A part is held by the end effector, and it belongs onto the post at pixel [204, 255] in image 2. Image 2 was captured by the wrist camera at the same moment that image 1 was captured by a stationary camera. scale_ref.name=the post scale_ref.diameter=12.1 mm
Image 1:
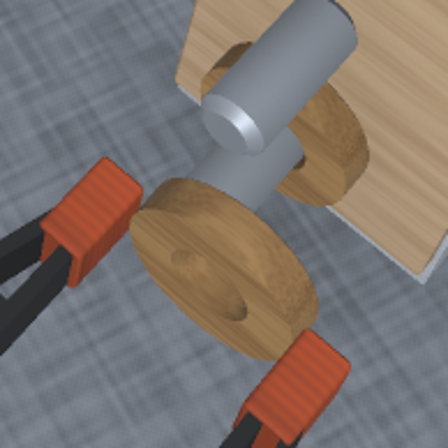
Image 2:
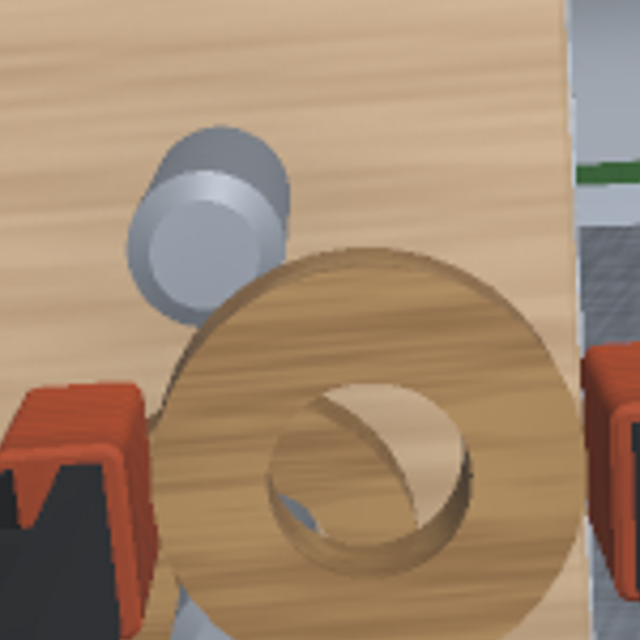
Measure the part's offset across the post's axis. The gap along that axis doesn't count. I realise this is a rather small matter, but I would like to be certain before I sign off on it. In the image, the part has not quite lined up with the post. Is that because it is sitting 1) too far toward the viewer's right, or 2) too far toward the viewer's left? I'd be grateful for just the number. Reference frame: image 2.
1

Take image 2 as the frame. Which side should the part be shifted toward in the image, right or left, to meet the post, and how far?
Left, 12 mm

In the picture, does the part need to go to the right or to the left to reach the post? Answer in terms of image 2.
It needs to go to the left.

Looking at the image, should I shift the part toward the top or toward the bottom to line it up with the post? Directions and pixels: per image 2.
Shift it toward the top of the image.

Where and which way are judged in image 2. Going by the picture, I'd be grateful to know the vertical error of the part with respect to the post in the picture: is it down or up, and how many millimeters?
Down, 13 mm

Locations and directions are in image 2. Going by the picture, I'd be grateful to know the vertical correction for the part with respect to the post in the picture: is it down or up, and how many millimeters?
Up, 13 mm
